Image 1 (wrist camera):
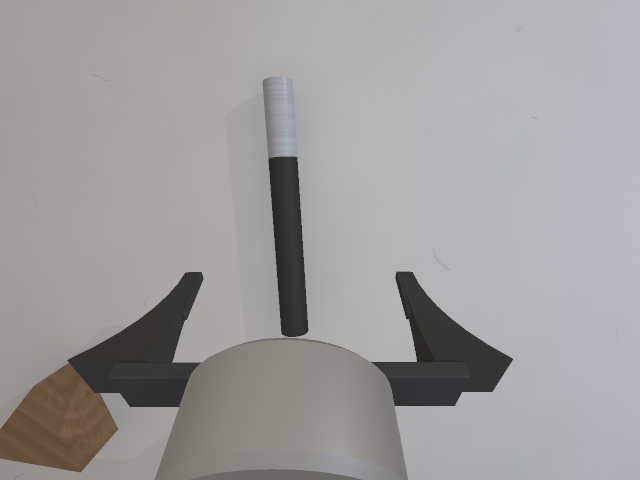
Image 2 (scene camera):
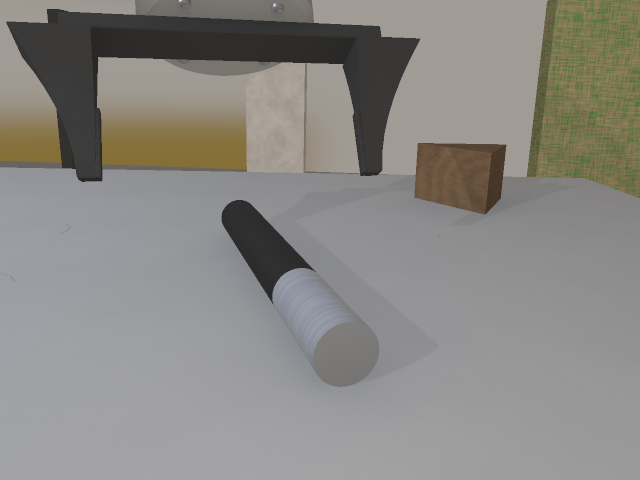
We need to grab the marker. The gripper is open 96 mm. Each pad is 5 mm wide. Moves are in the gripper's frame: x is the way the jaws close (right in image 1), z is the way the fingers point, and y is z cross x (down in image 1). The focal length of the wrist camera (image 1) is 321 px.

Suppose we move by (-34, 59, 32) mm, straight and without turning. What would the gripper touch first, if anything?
The table
